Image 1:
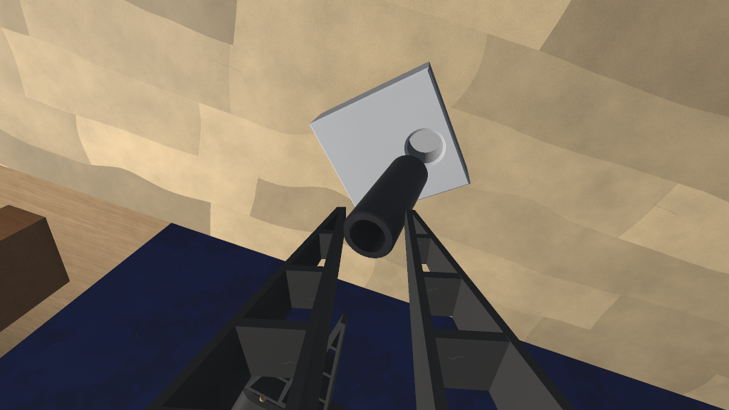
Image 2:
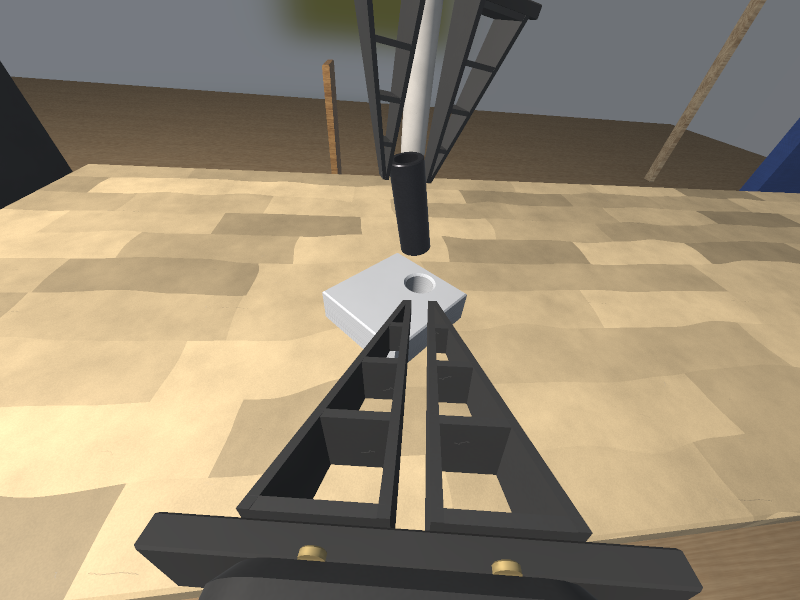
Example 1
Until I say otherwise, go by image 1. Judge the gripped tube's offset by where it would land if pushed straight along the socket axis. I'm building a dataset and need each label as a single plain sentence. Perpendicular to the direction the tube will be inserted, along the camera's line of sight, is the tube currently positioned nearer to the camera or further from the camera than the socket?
It is positioned further from the camera.
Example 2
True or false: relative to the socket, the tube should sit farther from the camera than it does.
False
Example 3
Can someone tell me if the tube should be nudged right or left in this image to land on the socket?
It should be nudged right.
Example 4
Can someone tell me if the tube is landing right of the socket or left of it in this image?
It's landing left of it.
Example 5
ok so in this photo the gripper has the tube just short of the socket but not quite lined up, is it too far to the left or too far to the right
too far to the left
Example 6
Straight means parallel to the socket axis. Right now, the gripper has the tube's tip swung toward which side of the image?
Right
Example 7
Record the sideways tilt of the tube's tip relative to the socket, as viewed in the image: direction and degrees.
Right, 11°
